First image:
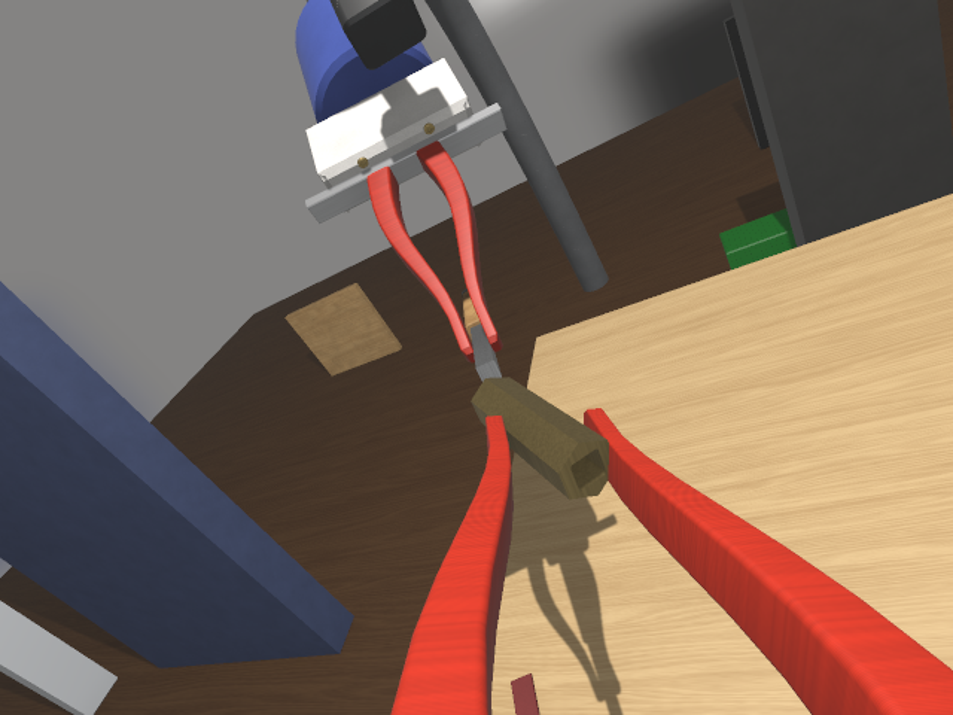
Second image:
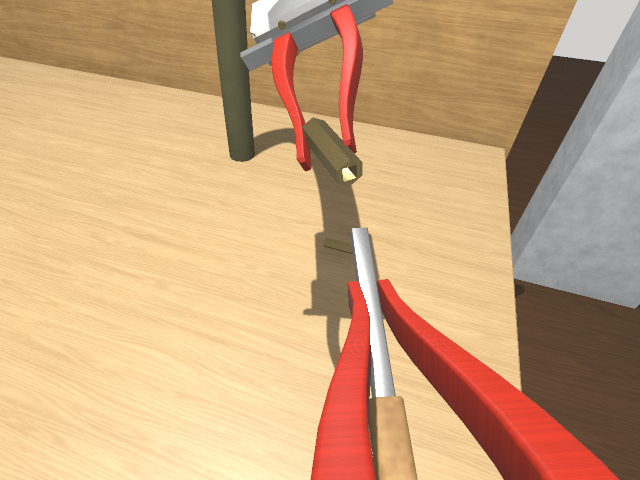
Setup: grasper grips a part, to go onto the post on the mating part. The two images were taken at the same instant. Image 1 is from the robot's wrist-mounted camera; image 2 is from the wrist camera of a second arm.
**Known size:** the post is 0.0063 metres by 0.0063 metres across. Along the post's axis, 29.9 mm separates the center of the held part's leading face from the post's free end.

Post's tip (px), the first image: x=488, y=372
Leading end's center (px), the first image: x=494, y=399
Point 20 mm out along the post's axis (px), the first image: x=493, y=392
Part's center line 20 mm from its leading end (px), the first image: x=532, y=428
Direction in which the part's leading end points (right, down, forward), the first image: [-0.40, -0.27, 0.88]
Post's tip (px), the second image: x=358, y=232
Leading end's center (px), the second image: x=349, y=173
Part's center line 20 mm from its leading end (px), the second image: x=331, y=150
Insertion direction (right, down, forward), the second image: [0.06, 0.83, -0.55]
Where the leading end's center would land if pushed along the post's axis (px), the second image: x=358, y=230
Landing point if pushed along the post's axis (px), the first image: x=487, y=368
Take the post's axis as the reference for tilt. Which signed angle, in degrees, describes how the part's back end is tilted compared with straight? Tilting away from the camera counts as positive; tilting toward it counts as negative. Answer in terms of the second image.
+8.8°
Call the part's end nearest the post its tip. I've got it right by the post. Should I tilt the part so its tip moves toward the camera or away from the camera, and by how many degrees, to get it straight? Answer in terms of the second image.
Tip away from the camera, 8.8°
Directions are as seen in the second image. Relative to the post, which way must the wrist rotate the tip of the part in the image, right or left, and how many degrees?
Left, 20.4 degrees
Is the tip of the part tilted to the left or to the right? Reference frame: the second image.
The tip is tilted to the right.
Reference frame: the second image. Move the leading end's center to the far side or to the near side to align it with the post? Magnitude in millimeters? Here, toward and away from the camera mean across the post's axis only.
Far side, 2 mm
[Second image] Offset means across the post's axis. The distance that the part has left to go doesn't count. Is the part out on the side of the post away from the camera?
No
